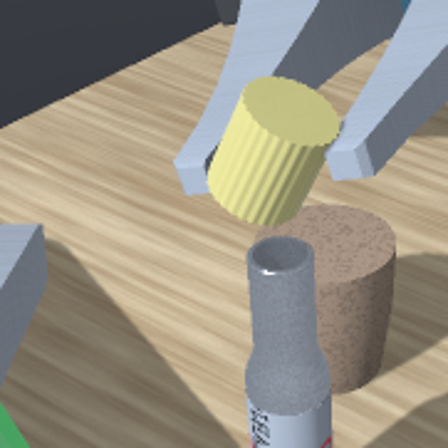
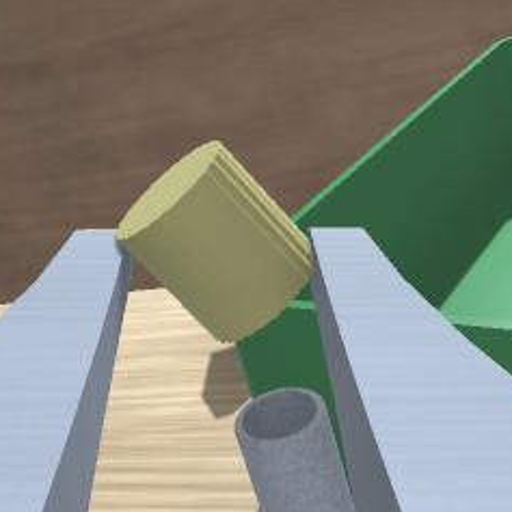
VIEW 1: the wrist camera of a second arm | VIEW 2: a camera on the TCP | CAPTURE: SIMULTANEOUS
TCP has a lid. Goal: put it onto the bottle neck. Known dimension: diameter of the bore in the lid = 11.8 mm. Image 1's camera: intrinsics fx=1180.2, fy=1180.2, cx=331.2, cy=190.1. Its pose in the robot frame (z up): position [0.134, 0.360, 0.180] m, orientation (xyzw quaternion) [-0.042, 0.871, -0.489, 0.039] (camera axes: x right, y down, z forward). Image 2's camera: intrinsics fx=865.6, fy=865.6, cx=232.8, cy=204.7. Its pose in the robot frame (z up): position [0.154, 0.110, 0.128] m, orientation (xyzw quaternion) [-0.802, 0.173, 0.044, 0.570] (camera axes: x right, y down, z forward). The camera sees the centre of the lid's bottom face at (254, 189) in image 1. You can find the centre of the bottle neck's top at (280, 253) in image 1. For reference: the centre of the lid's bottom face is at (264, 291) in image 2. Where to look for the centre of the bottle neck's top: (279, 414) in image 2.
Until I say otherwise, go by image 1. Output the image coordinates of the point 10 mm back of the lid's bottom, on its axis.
(275, 144)
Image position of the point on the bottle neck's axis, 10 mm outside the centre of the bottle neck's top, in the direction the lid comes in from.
(277, 203)
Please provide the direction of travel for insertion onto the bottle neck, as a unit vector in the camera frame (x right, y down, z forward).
[0.03, 0.85, 0.52]
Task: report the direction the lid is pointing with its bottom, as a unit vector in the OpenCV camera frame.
[-0.38, 0.70, 0.60]
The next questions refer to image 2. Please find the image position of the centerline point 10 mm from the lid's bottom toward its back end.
(208, 232)
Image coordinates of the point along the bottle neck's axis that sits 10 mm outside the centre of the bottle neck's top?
(257, 344)
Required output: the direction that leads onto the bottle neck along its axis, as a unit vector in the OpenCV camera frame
[0.27, 0.90, 0.35]
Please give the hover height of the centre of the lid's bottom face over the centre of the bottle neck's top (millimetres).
14.5
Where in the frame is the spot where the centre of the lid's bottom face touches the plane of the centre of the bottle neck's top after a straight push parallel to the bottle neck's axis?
(294, 392)
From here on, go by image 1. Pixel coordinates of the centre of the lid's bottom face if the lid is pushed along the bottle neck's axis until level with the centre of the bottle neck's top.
(259, 264)
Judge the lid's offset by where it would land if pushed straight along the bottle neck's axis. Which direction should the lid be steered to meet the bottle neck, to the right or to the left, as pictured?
It should be steered to the right.
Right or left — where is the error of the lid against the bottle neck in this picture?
Left
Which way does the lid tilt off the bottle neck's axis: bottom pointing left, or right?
left
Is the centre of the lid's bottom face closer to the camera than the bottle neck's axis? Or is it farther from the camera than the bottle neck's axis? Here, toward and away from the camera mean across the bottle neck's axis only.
closer
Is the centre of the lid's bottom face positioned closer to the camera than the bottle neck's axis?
yes
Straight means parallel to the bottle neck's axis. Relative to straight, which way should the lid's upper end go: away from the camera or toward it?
Its upper end should go away from the camera.
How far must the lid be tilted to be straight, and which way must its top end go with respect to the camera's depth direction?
11 degrees, top end away from the camera
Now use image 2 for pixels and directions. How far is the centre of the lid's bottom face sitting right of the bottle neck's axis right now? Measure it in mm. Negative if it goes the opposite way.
2.6
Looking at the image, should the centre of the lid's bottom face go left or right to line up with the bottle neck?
left
